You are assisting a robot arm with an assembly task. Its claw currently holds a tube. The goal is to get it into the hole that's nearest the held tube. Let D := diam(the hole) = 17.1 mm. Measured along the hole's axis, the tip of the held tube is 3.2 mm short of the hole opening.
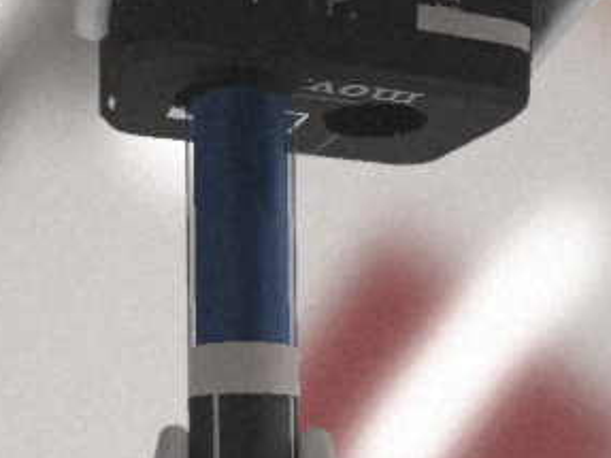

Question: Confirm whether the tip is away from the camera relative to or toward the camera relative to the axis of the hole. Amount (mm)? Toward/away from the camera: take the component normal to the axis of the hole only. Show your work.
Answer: Tip at (239, 107), hole at (230, 103)
Gap along the axis ≈ 3.2 mm
Pushed straight in, it lands at (240, 84)
Its miss has a component of 19.4 px toward the camera
Scale that way ≈ 2.44 px/mm
Offset = 19.4 / 2.44 = 8.0 mm
Answer: toward, 8.0 mm

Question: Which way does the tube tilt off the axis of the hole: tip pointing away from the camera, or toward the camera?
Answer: away

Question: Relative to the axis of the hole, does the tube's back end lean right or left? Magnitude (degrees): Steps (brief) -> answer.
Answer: Tip at (239, 107)
30 mm back along its center line: (242, 317)
If it were straight, that would be at (235, 320)
The difference has a component of 6.8 px right
At about 6.91 px/mm, that's 6.8 / 6.91 = 1.0 mm
Its back end leans asin(1.0 / 30) = 2° that way, so its tip points left
Answer: right, 2°

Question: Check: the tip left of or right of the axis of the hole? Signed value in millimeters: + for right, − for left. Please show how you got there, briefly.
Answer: Tip at (239, 107), hole at (230, 103)
Gap along the axis ≈ 3.2 mm
Pushed straight in, it lands at (240, 84)
Its miss has a component of 10.0 px right
Scale that way ≈ 6.79 px/mm
Offset = 10.0 / 6.79 = 1.5 mm
Answer: 1.5
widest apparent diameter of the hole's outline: 112 px
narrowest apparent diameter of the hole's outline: 39 px
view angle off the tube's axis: 65°
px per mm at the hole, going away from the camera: 2.3
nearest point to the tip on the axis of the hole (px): (229, 125)
